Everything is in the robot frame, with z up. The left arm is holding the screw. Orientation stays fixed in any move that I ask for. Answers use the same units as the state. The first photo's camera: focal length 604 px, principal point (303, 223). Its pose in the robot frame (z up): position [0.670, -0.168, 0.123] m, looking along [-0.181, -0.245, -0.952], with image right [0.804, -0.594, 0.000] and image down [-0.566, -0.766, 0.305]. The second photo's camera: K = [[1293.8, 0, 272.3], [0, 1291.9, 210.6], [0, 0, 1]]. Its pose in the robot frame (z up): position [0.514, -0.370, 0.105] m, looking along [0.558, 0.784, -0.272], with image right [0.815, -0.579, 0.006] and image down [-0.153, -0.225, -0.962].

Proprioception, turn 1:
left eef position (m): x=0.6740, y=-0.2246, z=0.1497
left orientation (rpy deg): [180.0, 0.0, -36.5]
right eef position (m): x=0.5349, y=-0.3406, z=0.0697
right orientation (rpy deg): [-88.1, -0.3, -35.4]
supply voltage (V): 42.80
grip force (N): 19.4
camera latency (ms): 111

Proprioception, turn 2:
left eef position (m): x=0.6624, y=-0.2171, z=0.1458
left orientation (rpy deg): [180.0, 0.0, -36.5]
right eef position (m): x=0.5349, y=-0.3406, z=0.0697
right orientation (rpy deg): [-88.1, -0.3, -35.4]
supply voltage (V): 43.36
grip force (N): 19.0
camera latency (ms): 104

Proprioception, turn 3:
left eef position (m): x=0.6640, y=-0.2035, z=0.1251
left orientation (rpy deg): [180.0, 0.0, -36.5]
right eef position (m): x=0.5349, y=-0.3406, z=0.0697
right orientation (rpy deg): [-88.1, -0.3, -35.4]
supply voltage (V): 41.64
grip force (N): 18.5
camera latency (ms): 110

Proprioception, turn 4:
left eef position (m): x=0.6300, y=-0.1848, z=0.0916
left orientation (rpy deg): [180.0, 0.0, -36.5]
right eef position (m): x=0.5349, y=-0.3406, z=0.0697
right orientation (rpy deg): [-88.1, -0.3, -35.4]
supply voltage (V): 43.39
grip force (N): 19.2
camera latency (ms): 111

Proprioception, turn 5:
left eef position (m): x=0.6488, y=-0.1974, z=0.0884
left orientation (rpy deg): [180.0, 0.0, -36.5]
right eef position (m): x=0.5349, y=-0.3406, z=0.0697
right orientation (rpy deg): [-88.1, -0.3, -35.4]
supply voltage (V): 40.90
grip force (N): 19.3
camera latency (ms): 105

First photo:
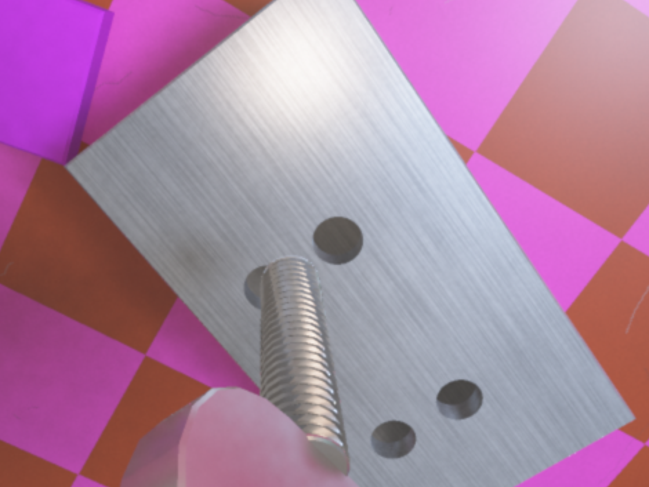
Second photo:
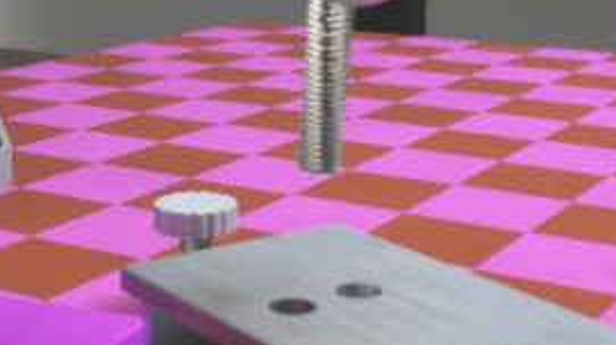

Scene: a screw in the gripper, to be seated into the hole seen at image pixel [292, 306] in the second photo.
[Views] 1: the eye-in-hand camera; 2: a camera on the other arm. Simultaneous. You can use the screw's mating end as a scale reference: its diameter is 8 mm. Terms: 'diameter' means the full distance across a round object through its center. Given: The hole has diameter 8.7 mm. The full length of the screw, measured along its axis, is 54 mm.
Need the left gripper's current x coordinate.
0.6488
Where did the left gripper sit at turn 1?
x=0.6740, y=-0.2246, z=0.1497
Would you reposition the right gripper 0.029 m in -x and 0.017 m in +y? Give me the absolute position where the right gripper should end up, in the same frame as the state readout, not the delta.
x=0.5059, y=-0.3236, z=0.0697
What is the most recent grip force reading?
19.3 N
